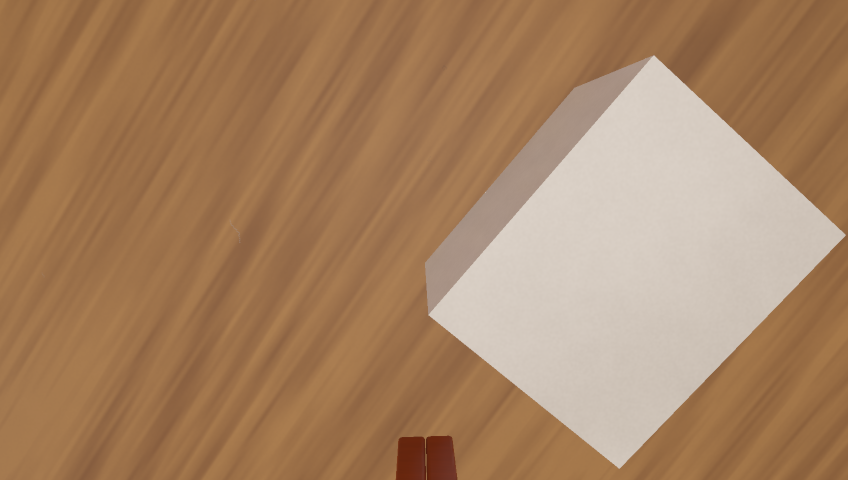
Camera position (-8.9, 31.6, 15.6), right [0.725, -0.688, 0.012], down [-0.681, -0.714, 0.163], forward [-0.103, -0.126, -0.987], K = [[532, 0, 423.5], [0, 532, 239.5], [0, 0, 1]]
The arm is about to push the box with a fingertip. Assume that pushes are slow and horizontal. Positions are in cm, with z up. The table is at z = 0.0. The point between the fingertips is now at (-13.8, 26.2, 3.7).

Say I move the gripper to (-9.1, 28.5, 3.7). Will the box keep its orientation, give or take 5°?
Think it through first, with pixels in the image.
The push goes from (425, 458) to (505, 258).
In the image, it goes mostly up.
The center of mass is at (593, 251). Projected to the push's height, it's at (609, 260).
The push's line passes left of the center of mass.
Pushing up, left of the center of mass, turns it clockwise.
Answer: No

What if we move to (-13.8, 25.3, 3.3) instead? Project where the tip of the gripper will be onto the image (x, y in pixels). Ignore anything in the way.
(448, 470)
